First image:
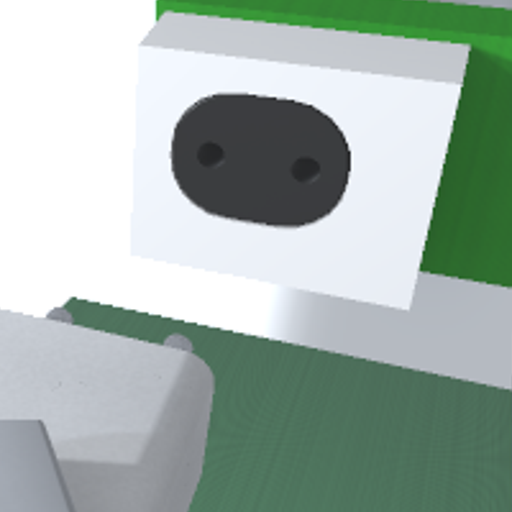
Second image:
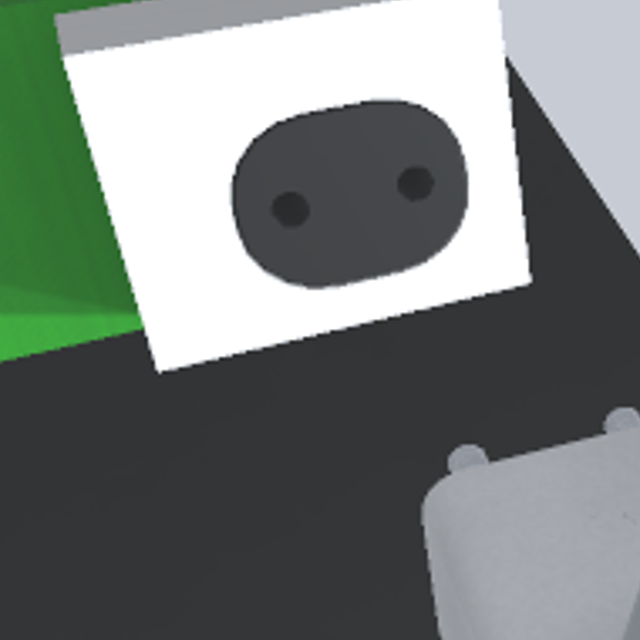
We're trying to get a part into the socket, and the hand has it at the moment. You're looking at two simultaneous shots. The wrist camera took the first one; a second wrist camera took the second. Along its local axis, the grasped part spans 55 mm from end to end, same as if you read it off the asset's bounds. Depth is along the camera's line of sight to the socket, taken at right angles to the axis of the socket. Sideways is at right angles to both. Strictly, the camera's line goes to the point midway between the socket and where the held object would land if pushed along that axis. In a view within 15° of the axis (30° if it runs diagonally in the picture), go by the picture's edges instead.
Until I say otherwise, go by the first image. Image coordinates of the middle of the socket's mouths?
(257, 162)
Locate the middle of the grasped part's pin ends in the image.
(119, 330)
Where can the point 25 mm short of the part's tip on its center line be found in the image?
(64, 429)
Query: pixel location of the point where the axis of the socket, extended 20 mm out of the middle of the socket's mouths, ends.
(233, 211)
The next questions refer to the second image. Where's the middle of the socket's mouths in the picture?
(353, 196)
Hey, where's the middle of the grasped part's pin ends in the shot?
(543, 438)
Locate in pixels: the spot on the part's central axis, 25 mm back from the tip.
(619, 571)
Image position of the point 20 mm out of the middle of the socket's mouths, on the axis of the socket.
(385, 252)
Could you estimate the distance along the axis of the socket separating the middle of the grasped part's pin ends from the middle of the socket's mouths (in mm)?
67.3 mm
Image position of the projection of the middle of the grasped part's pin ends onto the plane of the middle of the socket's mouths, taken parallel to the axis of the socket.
(401, 210)
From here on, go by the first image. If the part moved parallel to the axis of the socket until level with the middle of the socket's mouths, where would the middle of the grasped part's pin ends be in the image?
(225, 140)
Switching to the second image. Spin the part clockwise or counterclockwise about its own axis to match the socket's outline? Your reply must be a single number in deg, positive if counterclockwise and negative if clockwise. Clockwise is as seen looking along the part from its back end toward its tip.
1.4
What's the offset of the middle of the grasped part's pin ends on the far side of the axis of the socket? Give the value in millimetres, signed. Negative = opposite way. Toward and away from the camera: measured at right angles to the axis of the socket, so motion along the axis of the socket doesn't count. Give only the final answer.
5.8
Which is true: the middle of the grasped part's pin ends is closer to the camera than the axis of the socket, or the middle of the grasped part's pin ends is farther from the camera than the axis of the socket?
farther
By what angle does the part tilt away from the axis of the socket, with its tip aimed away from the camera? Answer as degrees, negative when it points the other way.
-1.6
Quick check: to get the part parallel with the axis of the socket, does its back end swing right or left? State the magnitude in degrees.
right, 1.5°
